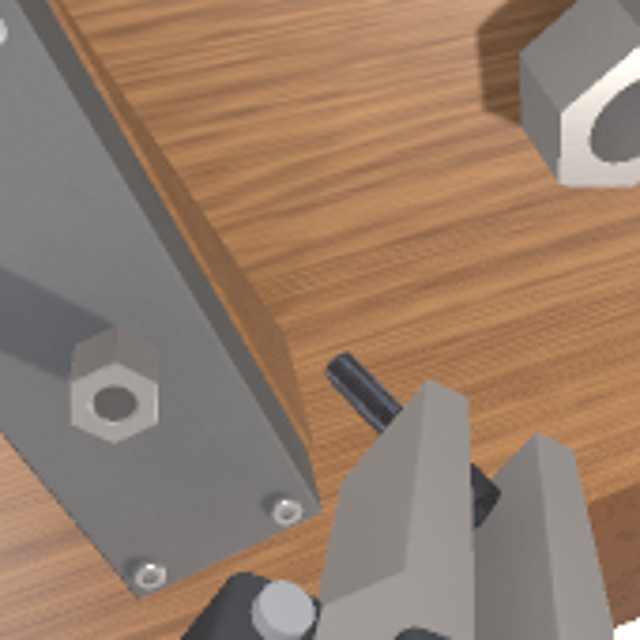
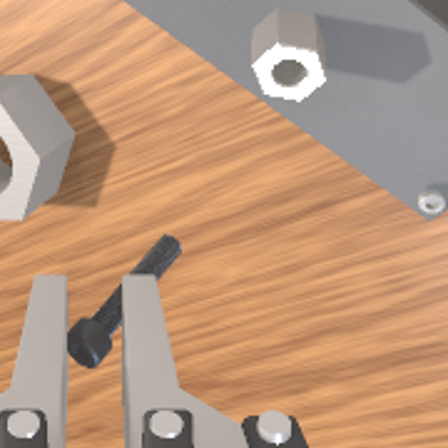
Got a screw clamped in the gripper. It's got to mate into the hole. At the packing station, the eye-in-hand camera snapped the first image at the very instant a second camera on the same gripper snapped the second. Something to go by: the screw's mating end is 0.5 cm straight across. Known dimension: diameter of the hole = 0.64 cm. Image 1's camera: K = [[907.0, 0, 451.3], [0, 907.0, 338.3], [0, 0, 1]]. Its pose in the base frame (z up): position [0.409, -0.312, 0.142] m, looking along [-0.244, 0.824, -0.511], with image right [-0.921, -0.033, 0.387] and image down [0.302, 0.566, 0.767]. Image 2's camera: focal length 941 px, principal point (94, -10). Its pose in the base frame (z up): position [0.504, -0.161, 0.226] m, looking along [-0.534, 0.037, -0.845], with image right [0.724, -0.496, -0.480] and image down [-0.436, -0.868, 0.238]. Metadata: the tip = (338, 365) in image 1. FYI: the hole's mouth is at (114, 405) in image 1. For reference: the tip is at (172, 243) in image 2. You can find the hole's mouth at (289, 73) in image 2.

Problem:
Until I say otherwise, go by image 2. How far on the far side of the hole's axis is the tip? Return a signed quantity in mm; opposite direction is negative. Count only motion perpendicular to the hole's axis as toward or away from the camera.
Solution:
28.1
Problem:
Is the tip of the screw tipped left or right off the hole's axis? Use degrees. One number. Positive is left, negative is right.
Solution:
-28
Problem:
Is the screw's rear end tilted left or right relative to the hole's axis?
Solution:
Left
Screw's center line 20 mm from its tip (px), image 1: (427, 458)
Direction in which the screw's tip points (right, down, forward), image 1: [-0.63, -0.58, 0.52]
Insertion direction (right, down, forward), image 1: [-0.27, -0.47, 0.84]
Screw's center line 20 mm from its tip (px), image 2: (112, 313)
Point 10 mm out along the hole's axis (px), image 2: (291, 107)
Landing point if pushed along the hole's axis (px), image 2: (179, 172)
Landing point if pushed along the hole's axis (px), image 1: (317, 302)
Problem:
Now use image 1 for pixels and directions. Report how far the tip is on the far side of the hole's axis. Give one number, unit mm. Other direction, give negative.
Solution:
-14.5
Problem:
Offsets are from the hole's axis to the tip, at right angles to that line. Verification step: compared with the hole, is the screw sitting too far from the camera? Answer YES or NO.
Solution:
NO
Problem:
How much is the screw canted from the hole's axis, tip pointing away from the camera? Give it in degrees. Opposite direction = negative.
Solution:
-15
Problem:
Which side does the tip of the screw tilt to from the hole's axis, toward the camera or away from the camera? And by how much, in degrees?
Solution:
15° toward
